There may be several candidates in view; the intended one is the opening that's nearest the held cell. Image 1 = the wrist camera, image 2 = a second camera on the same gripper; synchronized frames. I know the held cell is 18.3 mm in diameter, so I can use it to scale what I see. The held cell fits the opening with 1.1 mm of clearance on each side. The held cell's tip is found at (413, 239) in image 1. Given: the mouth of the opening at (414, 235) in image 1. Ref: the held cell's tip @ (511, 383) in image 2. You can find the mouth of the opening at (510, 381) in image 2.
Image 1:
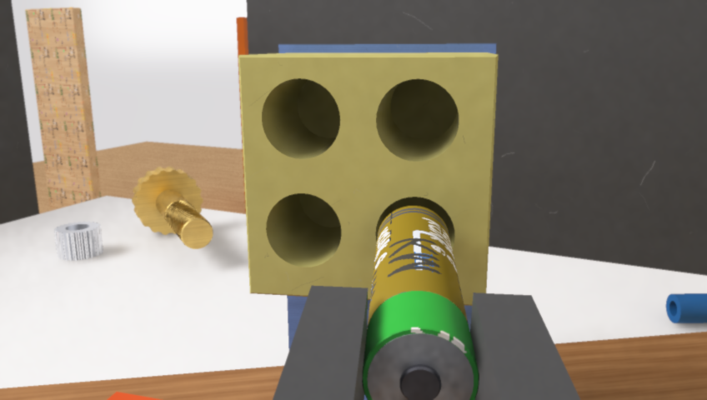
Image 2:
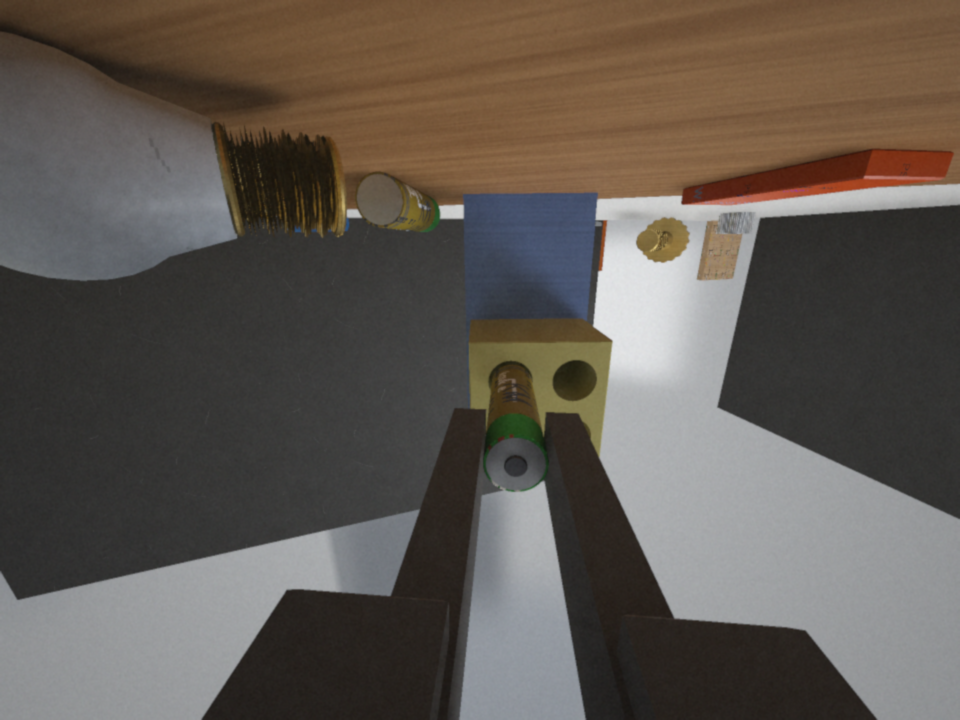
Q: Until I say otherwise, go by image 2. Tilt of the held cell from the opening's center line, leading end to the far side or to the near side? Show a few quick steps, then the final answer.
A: If it were straight, the held cell would be seen about 23° from end-on
It's seen about 20° from end-on
Its back end leans 23 - 20 = 3° to the near side, so its leading end points to the far side
Answer: far side
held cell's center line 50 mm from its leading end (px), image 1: (417, 334)
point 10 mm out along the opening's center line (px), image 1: (412, 247)
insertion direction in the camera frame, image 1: [0.15, -0.24, 0.96]
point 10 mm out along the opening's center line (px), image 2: (512, 390)
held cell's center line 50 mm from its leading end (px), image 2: (514, 438)
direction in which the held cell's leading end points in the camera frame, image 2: [0.07, -0.28, 0.96]
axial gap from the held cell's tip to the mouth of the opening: 3.0 mm
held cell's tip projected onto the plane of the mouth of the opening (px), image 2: (511, 381)
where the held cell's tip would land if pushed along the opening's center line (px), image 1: (413, 236)

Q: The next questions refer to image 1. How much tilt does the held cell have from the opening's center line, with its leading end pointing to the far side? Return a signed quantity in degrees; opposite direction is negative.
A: -2

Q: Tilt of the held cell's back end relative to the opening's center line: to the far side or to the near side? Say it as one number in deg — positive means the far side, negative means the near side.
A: 2
